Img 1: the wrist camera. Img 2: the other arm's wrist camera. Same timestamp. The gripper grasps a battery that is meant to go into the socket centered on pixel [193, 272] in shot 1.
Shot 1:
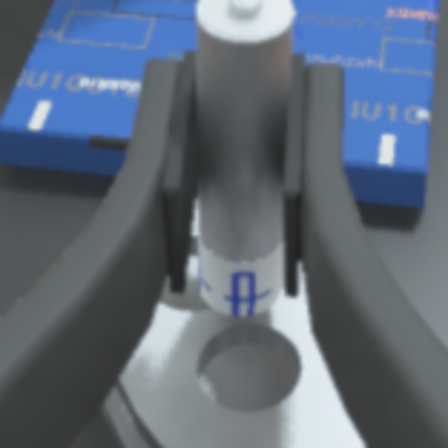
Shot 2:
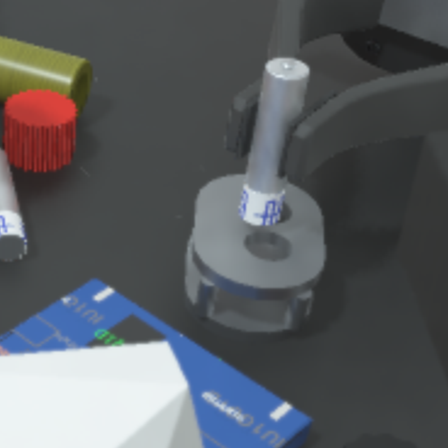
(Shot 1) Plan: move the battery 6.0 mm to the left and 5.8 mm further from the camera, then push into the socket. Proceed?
Yes. It's already straight, so go ahead.
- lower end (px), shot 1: (240, 284)
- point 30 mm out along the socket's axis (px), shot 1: (182, 99)
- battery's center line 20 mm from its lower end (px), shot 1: (242, 170)
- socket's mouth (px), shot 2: (268, 245)
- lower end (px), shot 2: (259, 215)
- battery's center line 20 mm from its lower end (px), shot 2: (271, 151)
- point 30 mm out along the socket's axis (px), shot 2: (291, 150)
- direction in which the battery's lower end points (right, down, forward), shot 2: [-0.02, 0.78, 0.63]
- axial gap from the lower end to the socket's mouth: 3.9 mm
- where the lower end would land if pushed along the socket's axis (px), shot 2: (256, 226)
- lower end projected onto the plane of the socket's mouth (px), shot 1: (241, 305)
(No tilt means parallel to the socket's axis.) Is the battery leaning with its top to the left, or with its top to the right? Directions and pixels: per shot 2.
Top to the left
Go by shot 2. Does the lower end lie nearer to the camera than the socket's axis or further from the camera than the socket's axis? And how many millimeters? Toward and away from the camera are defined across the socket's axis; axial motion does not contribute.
7.3 mm further
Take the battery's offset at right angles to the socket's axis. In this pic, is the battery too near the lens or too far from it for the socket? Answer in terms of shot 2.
Too far
